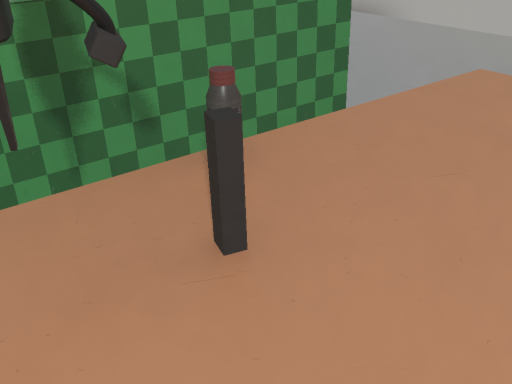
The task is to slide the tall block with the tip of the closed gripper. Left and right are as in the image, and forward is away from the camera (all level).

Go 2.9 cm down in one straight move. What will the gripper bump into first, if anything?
Nothing
